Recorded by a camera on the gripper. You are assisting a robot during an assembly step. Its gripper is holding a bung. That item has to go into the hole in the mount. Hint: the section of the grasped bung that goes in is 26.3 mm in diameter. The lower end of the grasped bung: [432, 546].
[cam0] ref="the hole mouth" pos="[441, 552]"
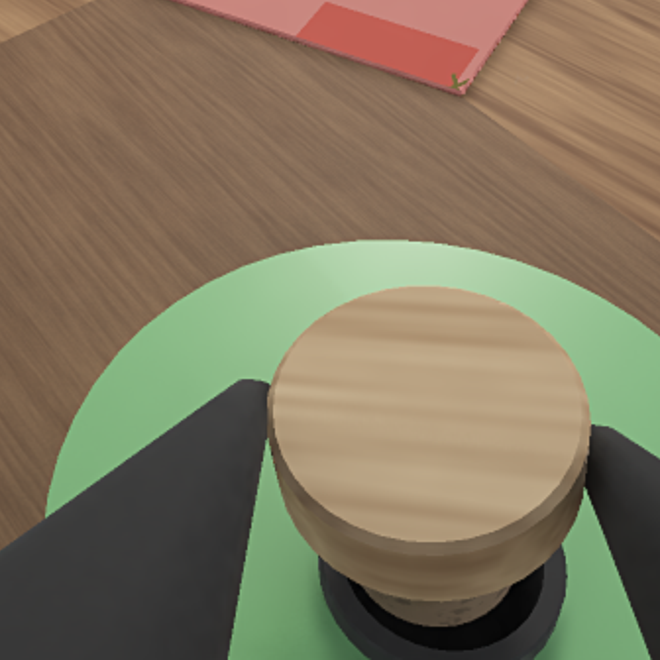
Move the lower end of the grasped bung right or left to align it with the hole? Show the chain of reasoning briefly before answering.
Lower end at [432, 546], hole at [441, 552]
Gap along the axis ≈ 1.5 mm
Pushed straight in, it lands at [431, 551]
Its miss has a component of 9.4 px left
Scale that way ≈ 7.61 px/mm
Offset = 9.4 / 7.61 = 1.2 mm
=> right
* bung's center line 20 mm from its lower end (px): [427, 469]
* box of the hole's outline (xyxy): [341, 465, 543, 650]
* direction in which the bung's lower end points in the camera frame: [0.20, 0.69, 0.69]
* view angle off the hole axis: 28°
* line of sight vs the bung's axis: 27°
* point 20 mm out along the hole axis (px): [455, 477]
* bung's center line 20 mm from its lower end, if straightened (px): [446, 470]
